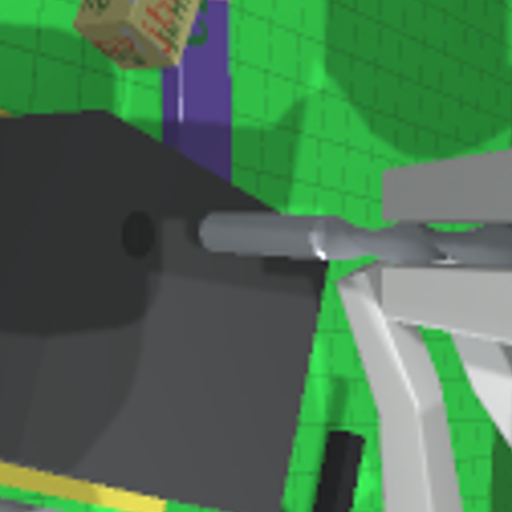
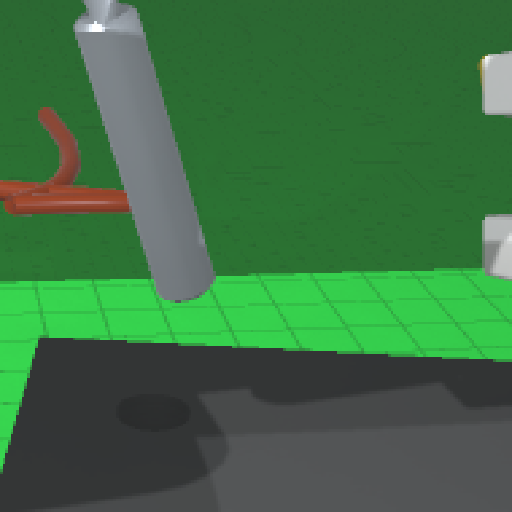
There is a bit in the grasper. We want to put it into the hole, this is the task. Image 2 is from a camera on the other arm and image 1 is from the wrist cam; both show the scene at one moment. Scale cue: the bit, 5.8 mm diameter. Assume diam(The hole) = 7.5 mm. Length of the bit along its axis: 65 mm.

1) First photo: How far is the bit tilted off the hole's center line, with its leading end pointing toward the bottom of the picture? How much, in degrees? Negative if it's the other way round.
-1
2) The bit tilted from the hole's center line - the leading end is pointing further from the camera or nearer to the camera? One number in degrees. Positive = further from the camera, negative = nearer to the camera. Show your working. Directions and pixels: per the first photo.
If it were straight, the bit would be seen about 51° from end-on
It's seen about 31° from end-on
Its tail end leans 51 - 31 = 20° nearer to the camera, so its leading end points further from the camera
So: +20
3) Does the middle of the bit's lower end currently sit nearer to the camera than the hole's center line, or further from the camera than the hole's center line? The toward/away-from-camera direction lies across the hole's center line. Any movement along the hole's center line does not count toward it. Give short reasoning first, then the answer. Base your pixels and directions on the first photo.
The first photo: leading end at (214, 232), hole at (138, 234)
The second photo: leading end at (187, 288), hole at (153, 411)
Let g be the gap along the axis, d the offset away from the first photo's camera, and s the offset downward in the first photo
s ≈ -0.6 mm
In the first photo it looks 11.3 mm out along the axis: 0.73 g + 0.68 d = 11.3
In the second photo it looks 2.5 mm across the axis (right is positive): 0.96 d + 0.29 s = 2.5
Solving: g = 12.9 mm, d = 2.8 mm
So: further
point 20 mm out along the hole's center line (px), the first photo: (240, 236)
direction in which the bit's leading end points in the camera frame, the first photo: [-0.55, -0.02, 0.84]
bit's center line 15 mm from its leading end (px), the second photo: (146, 154)
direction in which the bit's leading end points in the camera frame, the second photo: [0.20, 0.88, 0.42]
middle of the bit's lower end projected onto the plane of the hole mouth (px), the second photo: (179, 405)
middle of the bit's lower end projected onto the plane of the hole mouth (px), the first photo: (151, 230)
